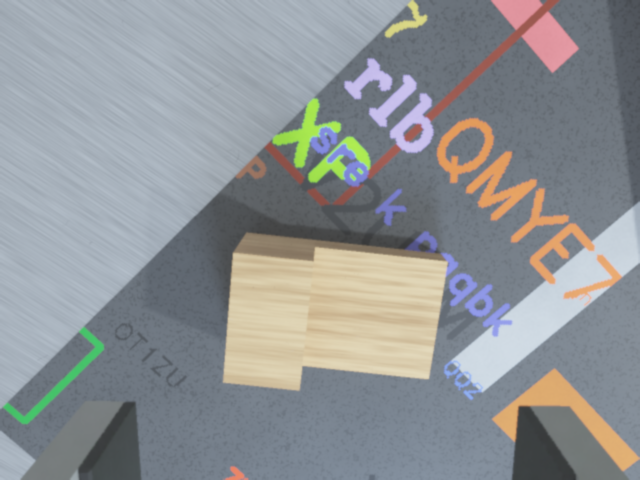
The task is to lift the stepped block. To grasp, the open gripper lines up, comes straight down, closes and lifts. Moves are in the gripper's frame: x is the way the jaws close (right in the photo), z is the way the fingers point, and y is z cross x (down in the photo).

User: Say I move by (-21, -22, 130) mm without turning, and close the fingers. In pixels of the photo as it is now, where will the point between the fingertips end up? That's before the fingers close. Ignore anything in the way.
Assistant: (277, 224)

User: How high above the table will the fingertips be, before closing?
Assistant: 18 mm

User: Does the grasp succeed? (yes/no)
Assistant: no
